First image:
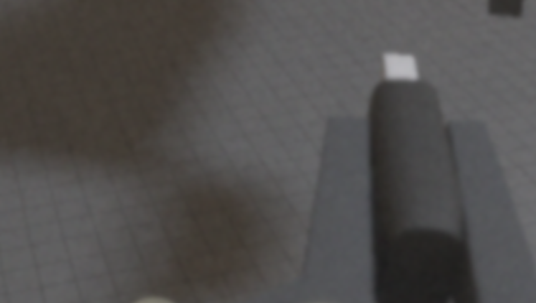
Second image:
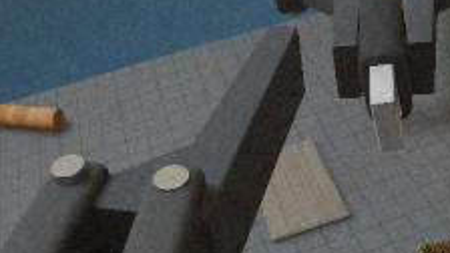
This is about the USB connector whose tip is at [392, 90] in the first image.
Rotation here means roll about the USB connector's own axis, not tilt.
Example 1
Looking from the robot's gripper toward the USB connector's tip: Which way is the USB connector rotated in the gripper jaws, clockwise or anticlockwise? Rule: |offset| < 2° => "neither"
clockwise
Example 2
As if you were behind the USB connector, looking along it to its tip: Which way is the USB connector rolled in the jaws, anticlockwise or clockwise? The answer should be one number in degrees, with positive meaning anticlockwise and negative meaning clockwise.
-4
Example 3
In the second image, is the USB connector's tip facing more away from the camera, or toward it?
toward
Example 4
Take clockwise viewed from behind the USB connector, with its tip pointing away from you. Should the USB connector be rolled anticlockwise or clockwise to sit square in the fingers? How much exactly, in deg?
anticlockwise, 4°
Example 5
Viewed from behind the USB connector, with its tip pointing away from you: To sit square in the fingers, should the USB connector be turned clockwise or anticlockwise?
anticlockwise
